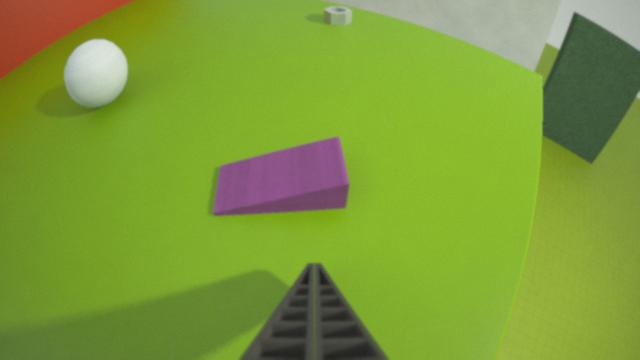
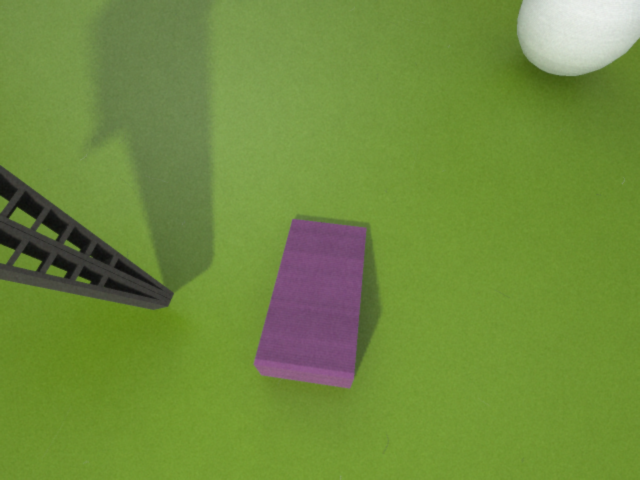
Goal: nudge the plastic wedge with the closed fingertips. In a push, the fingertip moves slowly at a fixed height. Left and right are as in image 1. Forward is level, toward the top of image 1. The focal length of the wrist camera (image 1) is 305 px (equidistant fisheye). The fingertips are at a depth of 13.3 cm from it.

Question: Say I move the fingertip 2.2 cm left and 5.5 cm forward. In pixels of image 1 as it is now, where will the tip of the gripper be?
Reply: (275, 185)

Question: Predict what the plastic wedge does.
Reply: It slides, and turns clockwise by about 20° (seen from above).
